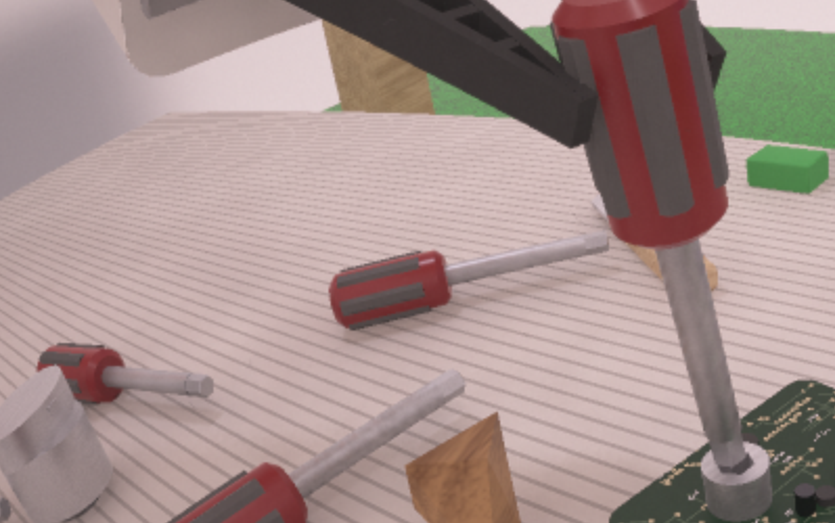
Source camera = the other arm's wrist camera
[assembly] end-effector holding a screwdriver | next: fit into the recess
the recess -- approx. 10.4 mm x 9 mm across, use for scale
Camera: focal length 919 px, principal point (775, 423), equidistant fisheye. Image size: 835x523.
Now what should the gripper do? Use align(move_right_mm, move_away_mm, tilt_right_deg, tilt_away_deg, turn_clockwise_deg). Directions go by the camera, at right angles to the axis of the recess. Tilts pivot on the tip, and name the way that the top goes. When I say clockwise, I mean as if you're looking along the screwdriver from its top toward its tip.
align(1.2, -1.2, 5, 9, -8)
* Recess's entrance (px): (735, 462)
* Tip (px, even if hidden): (729, 455)
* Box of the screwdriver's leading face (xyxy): [715, 444, 744, 466]
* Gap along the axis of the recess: 0.0016 m
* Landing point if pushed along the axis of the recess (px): (730, 460)
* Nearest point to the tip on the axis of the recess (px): (734, 457)
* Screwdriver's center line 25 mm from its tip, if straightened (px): (720, 374)
